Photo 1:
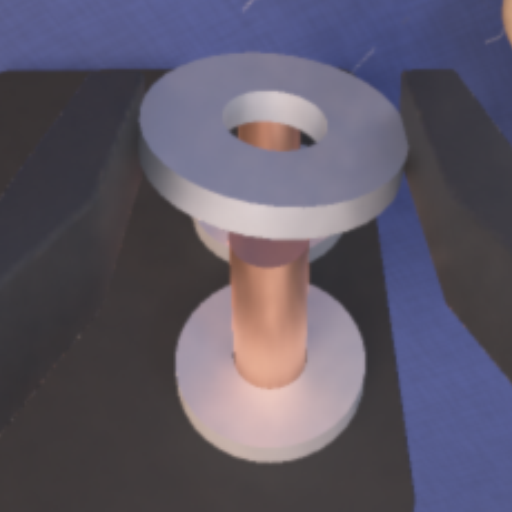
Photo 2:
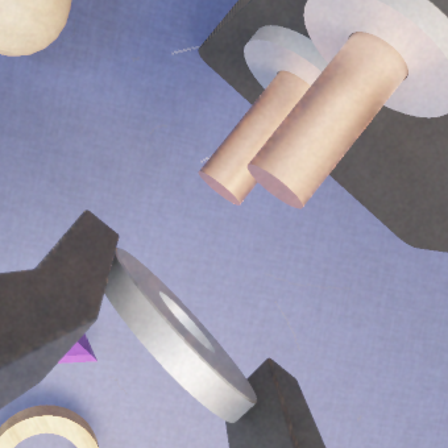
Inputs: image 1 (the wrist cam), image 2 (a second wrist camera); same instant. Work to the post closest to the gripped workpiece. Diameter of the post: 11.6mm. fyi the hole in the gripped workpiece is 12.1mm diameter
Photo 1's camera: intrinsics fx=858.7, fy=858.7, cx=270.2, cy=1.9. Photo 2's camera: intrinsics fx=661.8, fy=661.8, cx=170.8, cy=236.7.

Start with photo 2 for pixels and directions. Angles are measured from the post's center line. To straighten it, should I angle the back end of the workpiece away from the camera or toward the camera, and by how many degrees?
Toward the camera, 6.0 degrees
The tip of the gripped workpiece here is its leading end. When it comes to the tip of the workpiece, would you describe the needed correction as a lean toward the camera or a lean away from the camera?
Away
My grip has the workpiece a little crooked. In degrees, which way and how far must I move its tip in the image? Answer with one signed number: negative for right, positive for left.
8.6°
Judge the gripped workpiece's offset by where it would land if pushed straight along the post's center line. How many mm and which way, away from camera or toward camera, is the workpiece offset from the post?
10.1 mm toward the camera.
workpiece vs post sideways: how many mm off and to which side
2.4 mm, right
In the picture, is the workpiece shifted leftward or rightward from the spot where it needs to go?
It's shifted rightward.
